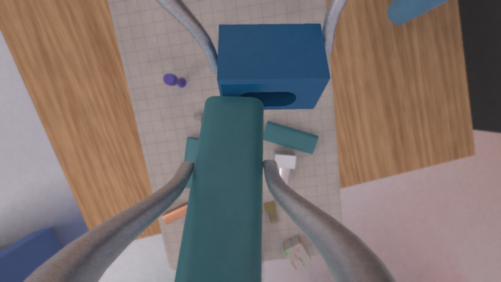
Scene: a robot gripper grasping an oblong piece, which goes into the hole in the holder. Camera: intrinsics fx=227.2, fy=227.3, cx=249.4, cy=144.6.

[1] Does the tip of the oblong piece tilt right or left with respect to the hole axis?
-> right
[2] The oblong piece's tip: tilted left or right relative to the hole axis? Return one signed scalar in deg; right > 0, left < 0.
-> +3.4
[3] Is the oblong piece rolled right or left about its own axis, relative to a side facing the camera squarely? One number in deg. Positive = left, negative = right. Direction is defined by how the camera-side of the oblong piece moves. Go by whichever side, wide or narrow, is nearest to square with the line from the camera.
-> +6.2
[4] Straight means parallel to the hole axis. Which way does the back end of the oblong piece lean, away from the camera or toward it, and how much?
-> Toward the camera, 8.2 degrees.
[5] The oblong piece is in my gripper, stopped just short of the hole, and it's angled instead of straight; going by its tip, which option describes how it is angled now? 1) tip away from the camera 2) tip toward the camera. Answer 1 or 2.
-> 1
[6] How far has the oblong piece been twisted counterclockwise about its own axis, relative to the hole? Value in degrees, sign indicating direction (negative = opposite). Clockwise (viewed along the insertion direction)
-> 0.0
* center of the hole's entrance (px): (266, 99)
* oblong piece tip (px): (234, 105)
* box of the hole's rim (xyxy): [238, 91, 296, 106]
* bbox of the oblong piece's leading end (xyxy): [205, 95, 263, 113]
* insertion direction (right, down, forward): [-0.02, -0.93, 0.36]
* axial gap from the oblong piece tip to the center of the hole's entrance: 3.9 mm
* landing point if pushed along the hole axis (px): (234, 100)
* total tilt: 8.9 degrees
